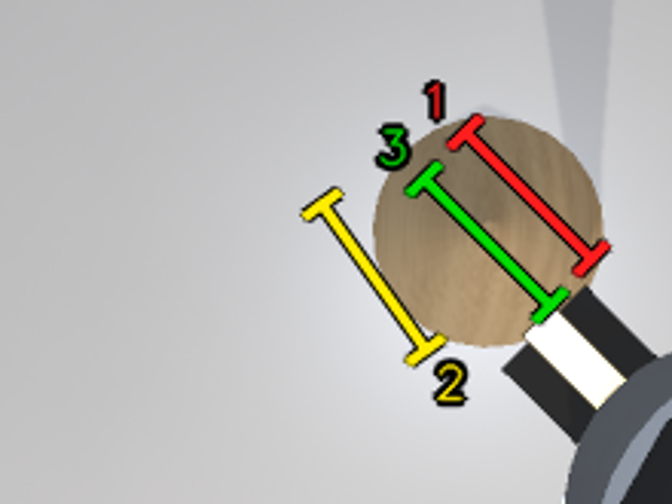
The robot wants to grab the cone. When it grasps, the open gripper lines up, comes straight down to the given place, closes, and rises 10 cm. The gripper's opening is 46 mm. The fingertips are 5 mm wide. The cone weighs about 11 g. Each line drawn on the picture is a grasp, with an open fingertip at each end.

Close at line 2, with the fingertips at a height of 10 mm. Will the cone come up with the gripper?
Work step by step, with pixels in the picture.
Open fingertips: (322, 204) and (426, 349)
Way in: clear.
Between the pads: nothing. They close 9 mm short of it.
Answer: No
